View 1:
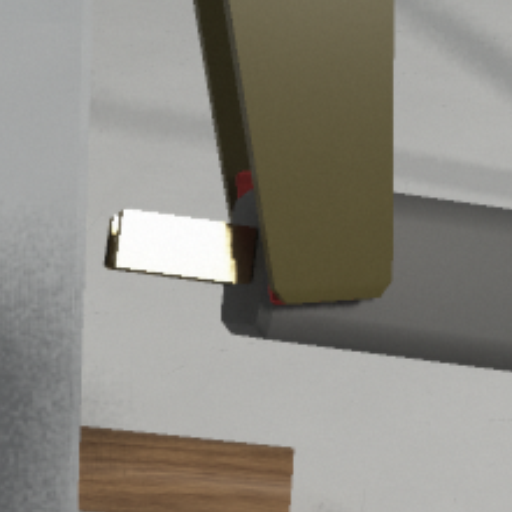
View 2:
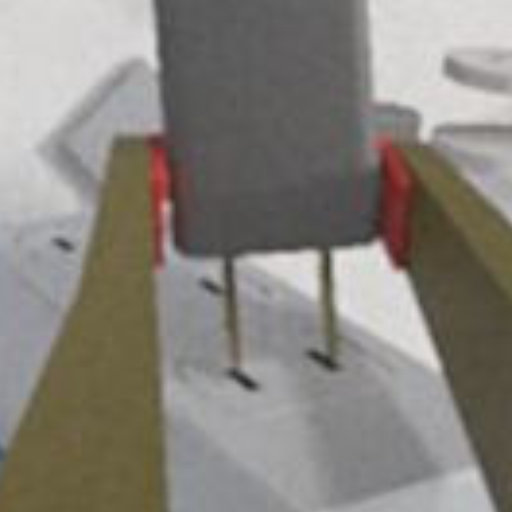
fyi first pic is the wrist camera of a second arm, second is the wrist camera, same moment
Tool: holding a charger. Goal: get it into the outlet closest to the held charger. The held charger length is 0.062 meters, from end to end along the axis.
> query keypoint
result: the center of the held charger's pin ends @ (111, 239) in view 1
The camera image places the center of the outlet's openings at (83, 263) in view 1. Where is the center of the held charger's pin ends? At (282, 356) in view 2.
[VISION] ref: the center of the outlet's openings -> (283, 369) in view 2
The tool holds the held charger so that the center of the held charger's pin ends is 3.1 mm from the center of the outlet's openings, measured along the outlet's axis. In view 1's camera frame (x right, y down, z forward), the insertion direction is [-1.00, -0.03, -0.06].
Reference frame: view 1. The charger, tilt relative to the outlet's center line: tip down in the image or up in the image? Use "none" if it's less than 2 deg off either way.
Up

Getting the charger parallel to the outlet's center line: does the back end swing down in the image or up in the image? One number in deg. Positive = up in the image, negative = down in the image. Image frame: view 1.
6

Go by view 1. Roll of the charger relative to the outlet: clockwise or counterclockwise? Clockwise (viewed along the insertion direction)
Clockwise

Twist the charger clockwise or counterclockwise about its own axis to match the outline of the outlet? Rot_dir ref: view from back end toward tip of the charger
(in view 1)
Counterclockwise

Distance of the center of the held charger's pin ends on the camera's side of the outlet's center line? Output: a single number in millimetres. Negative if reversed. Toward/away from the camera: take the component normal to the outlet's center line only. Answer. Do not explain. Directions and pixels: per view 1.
0

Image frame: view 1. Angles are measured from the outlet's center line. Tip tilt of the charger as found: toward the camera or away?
As found, the tip is tilted 3° toward the camera.

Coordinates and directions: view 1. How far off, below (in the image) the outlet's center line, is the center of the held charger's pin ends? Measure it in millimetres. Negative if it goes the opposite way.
-3

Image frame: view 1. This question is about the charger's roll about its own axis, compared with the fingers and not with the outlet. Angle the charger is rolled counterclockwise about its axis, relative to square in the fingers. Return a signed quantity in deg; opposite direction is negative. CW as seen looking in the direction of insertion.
-1
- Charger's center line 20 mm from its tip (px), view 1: (282, 263)
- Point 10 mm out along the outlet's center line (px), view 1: (171, 265)
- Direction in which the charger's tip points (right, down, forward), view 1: [-0.98, -0.14, -0.10]
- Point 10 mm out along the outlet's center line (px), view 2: (282, 298)
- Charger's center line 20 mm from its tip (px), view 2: (271, 206)
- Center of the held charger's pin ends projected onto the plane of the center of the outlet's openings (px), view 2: (283, 379)
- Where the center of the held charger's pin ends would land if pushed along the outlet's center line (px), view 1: (84, 239)

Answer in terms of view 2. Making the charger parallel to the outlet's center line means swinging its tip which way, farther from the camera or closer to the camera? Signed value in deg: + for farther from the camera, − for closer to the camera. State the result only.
6

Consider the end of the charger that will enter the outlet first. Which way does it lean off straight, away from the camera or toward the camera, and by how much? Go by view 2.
Toward the camera, 6°
